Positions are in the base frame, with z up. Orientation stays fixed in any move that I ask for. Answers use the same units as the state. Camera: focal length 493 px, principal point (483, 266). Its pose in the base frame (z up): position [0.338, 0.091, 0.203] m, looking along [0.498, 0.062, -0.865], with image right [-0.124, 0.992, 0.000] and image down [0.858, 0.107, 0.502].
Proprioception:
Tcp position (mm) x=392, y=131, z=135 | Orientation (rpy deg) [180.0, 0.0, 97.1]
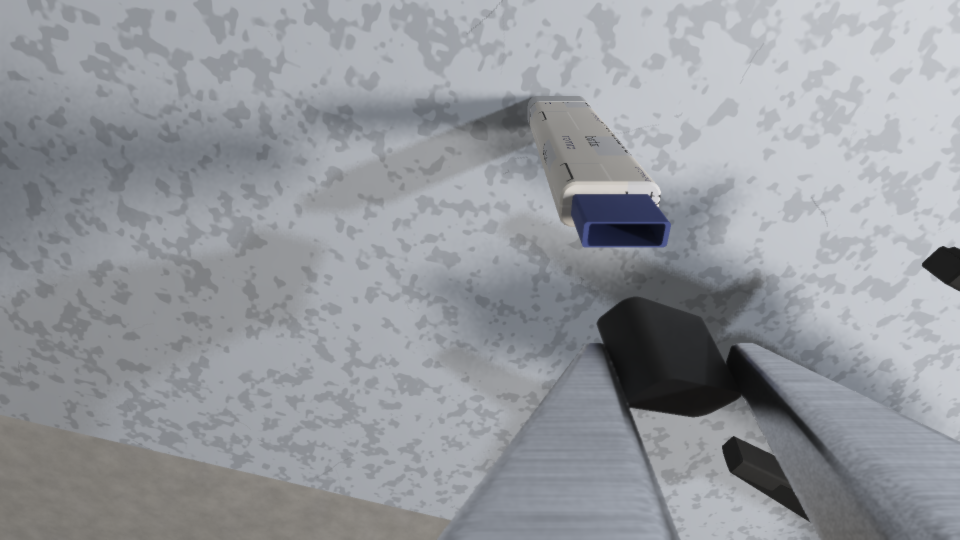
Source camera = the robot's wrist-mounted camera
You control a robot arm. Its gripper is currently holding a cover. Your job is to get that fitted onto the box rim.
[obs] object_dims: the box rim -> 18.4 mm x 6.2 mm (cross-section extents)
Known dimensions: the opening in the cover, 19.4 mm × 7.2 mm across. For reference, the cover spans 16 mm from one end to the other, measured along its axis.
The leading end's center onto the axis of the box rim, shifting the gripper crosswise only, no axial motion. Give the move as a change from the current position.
x=-8, y=-2, z=0
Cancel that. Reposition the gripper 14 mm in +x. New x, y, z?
x=406, y=131, z=135
